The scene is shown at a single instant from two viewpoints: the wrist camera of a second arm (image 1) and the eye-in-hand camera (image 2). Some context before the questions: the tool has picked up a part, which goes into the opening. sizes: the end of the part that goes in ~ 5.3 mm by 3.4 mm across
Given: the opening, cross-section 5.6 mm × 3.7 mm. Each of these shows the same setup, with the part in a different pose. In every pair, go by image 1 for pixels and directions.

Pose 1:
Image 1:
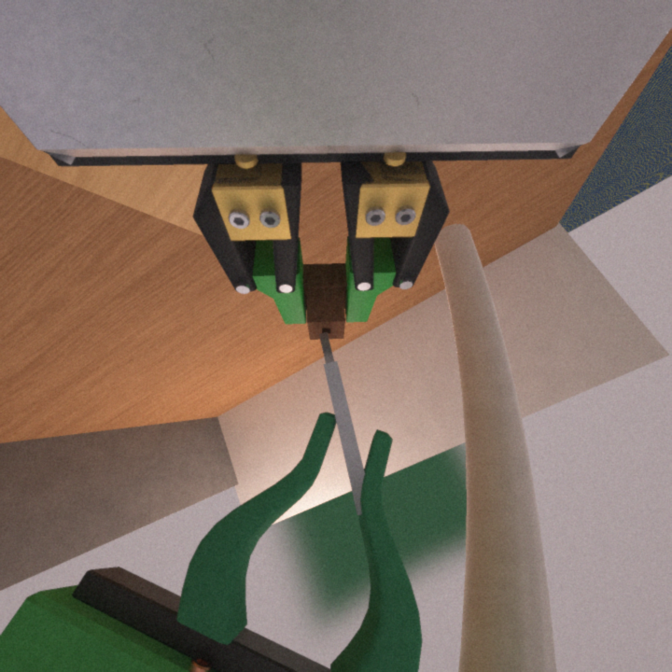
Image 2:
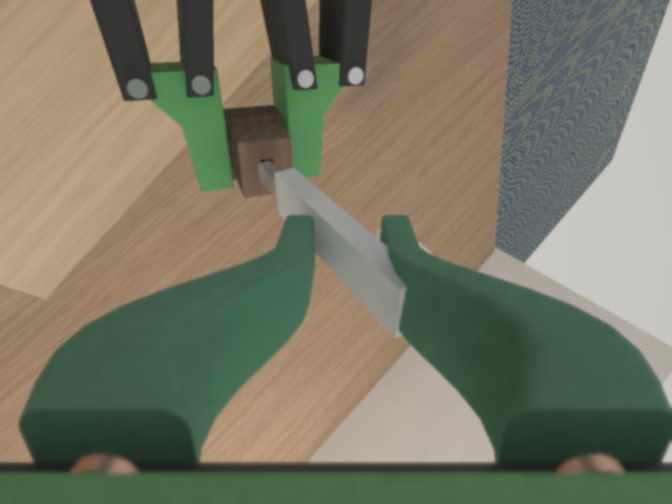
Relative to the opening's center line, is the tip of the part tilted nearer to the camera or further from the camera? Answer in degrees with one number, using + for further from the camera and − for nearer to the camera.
-1
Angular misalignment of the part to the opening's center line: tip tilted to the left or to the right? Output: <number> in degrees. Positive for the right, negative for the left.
-11
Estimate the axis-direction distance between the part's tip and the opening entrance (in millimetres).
2.2 mm

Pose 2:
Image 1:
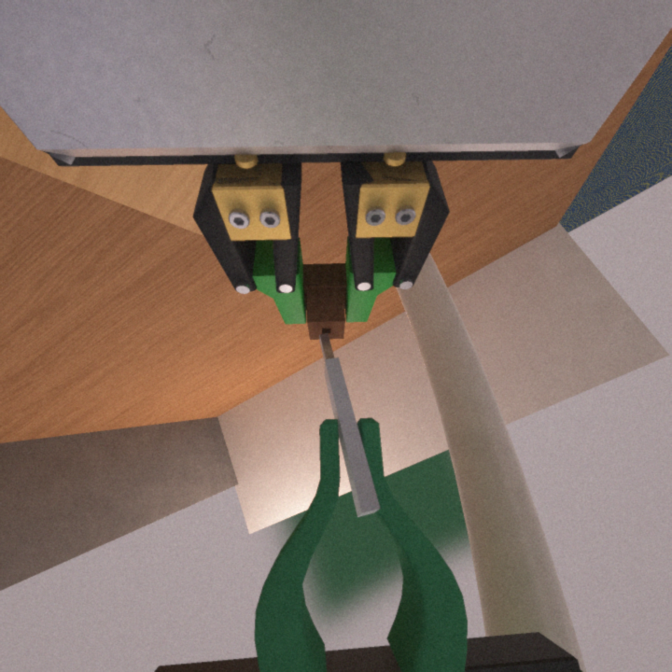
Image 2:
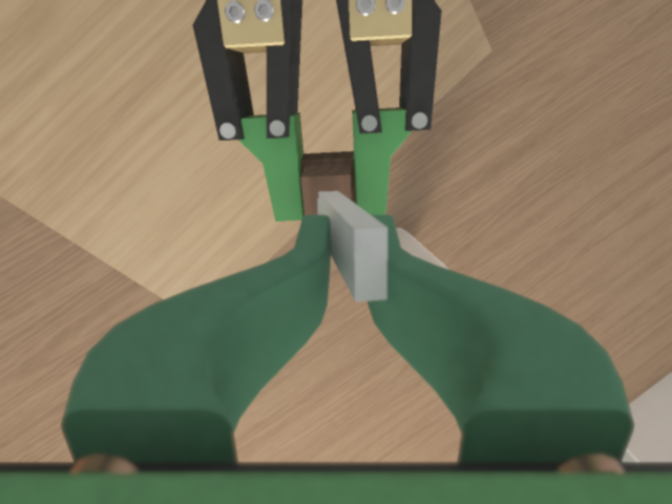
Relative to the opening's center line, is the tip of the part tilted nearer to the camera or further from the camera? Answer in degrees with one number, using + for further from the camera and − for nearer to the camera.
10
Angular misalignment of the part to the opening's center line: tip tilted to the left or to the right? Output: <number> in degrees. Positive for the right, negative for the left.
-11
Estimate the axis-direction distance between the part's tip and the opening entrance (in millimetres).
2.7 mm

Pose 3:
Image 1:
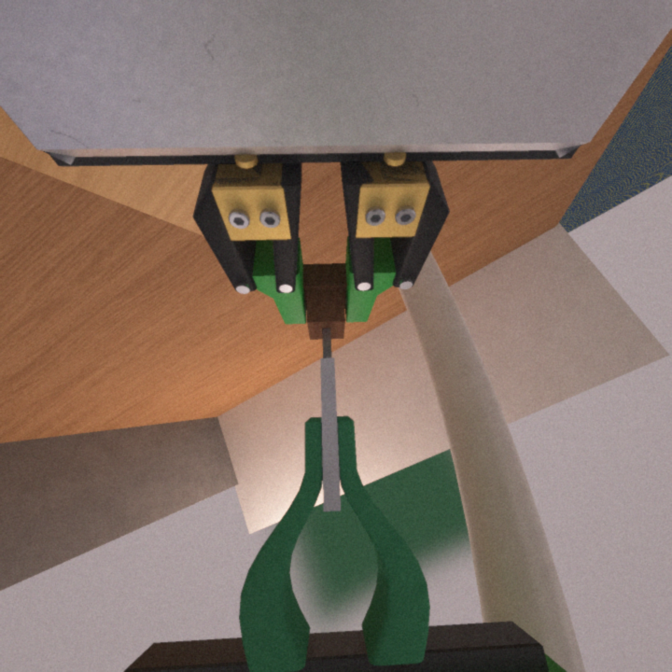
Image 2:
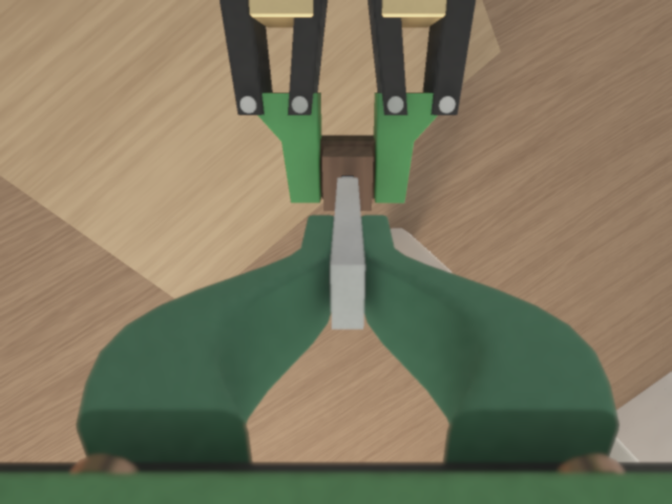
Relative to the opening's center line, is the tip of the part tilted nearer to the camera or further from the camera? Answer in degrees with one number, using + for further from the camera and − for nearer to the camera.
0
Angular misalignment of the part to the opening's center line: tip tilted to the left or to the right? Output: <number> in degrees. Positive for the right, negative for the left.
0
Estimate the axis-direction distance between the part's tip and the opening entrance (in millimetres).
0.1 mm
